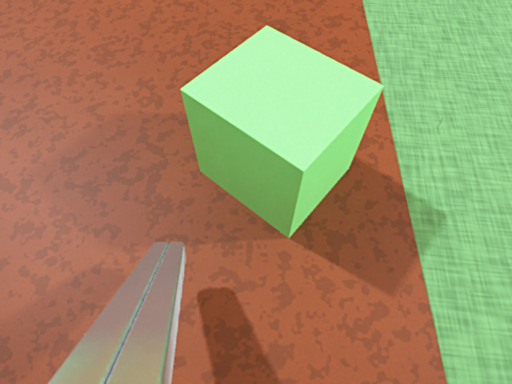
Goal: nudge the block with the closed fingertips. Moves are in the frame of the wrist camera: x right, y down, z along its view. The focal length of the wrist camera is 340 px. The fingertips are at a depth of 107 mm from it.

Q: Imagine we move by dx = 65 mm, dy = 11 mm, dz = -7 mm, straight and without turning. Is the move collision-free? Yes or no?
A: Yes

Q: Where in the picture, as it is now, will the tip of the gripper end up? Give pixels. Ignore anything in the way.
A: (386, 292)

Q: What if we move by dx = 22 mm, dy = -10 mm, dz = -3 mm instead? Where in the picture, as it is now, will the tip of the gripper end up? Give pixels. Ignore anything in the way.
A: (239, 218)

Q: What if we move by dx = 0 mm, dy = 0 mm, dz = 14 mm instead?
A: (180, 242)
